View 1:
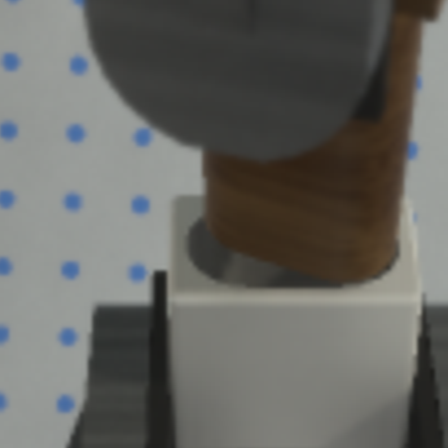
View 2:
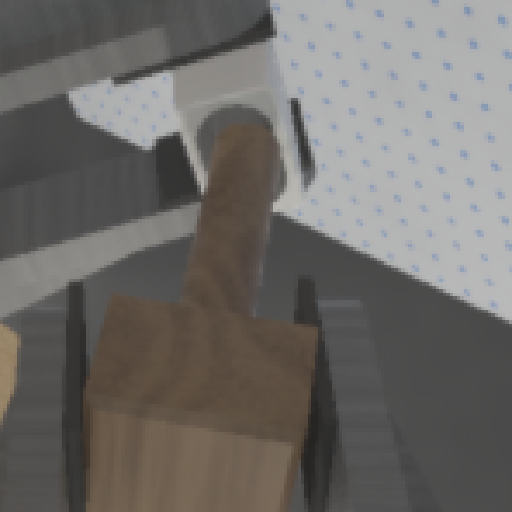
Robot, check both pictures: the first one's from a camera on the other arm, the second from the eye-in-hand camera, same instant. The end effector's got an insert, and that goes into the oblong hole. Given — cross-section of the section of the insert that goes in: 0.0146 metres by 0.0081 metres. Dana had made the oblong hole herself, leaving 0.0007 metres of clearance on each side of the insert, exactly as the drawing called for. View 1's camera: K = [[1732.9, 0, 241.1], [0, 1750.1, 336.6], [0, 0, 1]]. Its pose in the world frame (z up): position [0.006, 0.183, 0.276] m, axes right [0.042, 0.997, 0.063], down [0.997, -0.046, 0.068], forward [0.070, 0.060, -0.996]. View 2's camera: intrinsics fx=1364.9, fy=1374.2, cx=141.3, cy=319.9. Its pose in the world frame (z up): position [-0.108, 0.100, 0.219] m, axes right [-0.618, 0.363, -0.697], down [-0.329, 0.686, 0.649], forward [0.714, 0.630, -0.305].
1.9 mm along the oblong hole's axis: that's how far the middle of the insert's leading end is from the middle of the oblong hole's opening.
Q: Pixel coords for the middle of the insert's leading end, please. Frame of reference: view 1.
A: (300, 224)

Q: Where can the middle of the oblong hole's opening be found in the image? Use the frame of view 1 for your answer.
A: (293, 244)

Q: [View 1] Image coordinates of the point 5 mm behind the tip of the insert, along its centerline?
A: (302, 181)

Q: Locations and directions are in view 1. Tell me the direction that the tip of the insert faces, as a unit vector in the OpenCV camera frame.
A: [0.00, 0.56, 0.83]

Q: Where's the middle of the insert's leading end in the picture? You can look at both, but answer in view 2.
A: (244, 172)

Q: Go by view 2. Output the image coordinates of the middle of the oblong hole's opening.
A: (242, 160)

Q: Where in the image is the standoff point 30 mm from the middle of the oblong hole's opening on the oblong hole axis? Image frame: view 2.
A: (262, 328)

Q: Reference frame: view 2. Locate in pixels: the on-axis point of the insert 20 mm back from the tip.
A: (222, 286)

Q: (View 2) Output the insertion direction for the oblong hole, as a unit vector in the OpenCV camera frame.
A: [-0.02, -0.67, 0.74]

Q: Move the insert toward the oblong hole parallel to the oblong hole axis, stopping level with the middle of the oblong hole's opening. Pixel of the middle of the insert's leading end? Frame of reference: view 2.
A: (243, 163)

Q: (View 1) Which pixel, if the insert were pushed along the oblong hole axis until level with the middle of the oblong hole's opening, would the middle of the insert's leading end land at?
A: (299, 244)

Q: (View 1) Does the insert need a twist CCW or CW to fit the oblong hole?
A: It needs a 22° twist CCW.

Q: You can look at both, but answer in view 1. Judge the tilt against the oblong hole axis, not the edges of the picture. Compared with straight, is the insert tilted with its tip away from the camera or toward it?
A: It's tilted with its tip away from the camera.

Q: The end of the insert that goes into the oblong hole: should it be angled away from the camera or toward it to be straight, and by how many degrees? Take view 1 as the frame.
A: Toward the camera, 11°
